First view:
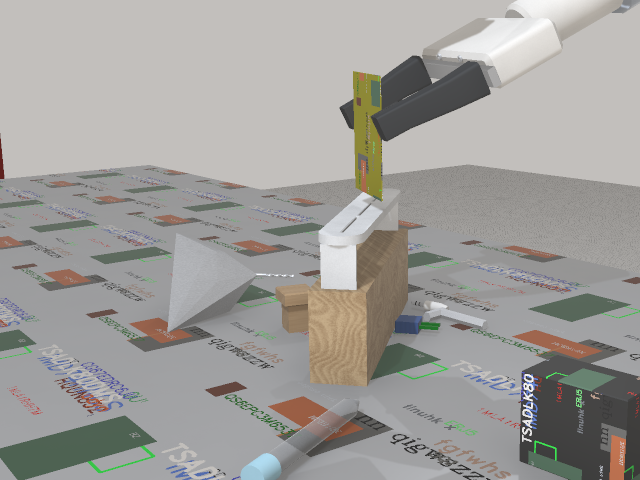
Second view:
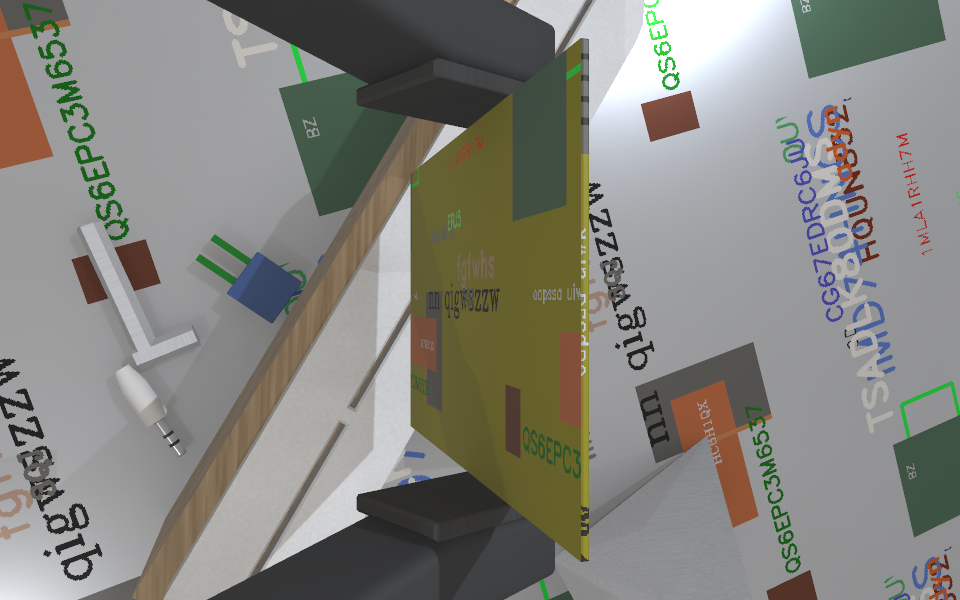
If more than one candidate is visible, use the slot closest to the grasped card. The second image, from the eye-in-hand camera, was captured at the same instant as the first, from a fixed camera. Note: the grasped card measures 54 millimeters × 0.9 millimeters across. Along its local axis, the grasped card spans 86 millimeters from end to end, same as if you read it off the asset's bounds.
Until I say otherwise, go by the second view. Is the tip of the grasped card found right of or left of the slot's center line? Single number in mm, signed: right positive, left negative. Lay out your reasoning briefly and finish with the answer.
Tip at (412, 299), slot at (413, 303)
Gap along the axis ≈ 10.2 mm
Pushed straight in, it lands at (404, 298)
Its miss has a component of 9.3 px left
Scale that way ≈ 4.33 px/mm
Offset = 9.3 / 4.33 = 2.1 mm
Answer: -2.1
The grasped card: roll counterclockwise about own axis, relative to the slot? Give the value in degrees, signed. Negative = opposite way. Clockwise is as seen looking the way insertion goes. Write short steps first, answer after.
Across its tip, its midline runs from (412, 419) to (412, 180)
Matched to the slot, that would run from (351, 405) to (469, 199)
So it's rolled about 30° counterclockwise
Answer: +30
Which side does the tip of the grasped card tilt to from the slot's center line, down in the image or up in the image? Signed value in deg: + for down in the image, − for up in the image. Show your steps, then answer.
Tip at (412, 299)
50 mm back along its center line: (481, 299)
If it were straight, that would be at (473, 313)
The difference has a component of 13.7 px up in the image
At about 6.68 px/mm, that's 13.7 / 6.68 = 2.1 mm
Its rear end leans asin(2.1 / 50) = 2° that way, so its tip points down in the image
Answer: +2
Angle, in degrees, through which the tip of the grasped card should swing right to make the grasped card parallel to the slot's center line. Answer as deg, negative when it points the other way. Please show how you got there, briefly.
Tip at (412, 299)
50 mm back along its center line: (481, 299)
If it were straight, that would be at (473, 313)
The difference has a component of 8.1 px right
At about 6.44 px/mm, that's 8.1 / 6.44 = 1.3 mm
Its rear end leans asin(1.3 / 50) = 1° that way, so its tip points left
Answer: +1
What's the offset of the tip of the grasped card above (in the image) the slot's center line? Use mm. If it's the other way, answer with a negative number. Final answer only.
+1.2
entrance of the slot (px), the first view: (365, 208)
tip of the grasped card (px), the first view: (368, 194)
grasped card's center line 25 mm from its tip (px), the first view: (367, 160)
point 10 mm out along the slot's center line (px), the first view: (365, 194)
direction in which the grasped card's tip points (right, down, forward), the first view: [0.03, 0.97, 0.25]
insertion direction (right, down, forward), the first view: [0.02, 0.98, 0.21]
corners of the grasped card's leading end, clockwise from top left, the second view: (410, 180), (414, 180), (414, 419), (410, 419)
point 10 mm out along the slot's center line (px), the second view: (421, 305)
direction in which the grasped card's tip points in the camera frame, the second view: [-0.30, 0.00, 0.96]
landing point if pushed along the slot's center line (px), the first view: (368, 208)
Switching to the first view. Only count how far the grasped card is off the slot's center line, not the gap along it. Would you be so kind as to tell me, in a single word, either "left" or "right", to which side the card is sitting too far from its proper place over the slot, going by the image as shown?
right
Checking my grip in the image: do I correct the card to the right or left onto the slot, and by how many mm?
Left, 2.4 mm
